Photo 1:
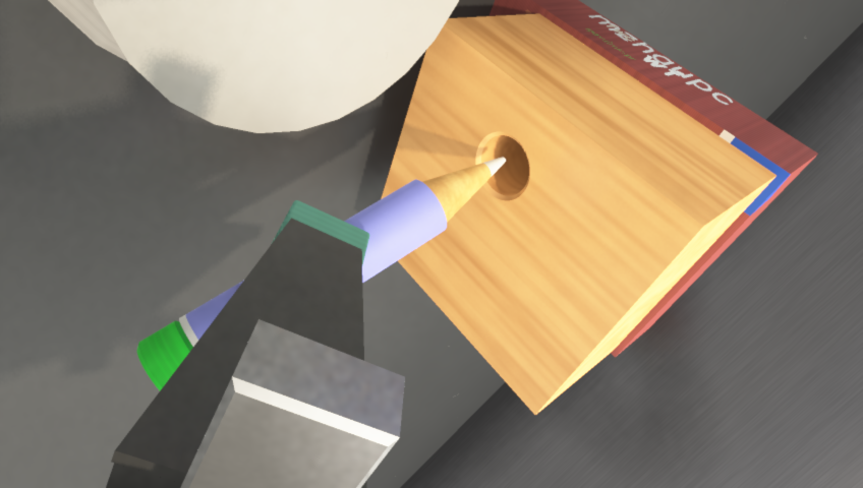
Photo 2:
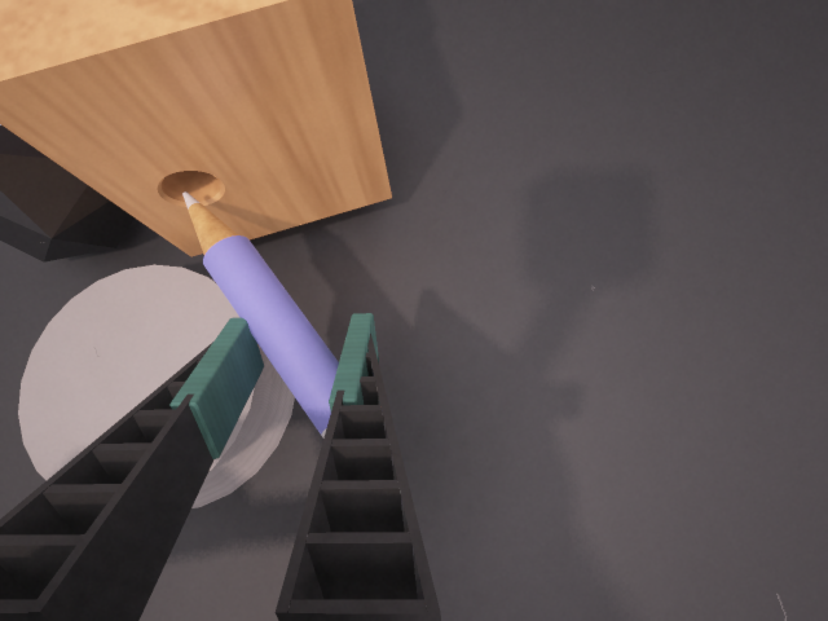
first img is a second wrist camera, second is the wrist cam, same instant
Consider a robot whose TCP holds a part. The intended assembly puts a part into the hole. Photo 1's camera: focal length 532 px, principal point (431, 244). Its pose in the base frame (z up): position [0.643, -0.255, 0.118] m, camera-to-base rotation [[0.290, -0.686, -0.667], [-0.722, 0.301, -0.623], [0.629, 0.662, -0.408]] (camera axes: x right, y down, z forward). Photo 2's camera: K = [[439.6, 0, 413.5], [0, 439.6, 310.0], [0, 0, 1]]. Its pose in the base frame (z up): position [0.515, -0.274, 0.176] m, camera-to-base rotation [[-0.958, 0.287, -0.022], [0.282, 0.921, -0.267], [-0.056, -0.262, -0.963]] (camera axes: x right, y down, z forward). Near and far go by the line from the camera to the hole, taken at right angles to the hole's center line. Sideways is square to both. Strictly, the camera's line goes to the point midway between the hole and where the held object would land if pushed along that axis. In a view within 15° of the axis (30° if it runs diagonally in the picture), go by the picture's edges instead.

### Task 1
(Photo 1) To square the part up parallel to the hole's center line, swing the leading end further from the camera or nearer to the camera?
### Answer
Further
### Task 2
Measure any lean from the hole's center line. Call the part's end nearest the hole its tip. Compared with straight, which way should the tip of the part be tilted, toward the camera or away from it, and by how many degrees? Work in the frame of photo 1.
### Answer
Away from the camera, 18°
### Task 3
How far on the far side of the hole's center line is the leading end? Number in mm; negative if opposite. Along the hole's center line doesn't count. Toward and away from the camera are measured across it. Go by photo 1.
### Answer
-2
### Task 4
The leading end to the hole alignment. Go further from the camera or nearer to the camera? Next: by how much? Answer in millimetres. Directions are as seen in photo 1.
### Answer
Further, 2 mm
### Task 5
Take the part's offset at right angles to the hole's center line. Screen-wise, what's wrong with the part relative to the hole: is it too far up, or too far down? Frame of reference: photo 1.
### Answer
It's too far up on the screen.
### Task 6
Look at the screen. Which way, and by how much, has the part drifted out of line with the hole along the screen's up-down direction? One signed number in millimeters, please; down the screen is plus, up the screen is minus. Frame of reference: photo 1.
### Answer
-2 mm
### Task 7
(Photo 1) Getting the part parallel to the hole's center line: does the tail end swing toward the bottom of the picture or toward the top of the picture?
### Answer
Up
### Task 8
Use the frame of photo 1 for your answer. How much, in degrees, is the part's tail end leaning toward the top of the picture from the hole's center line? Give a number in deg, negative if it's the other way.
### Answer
-12
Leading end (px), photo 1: (503, 159)
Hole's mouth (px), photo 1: (501, 166)
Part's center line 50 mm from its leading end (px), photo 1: (345, 256)
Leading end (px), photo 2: (185, 193)
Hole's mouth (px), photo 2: (192, 189)
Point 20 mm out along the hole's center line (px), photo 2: (202, 246)
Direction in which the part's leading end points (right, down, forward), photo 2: [-0.61, -0.76, 0.22]
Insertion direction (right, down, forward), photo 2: [-0.28, -0.92, 0.27]
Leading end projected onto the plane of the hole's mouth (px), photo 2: (184, 192)
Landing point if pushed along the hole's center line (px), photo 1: (504, 159)
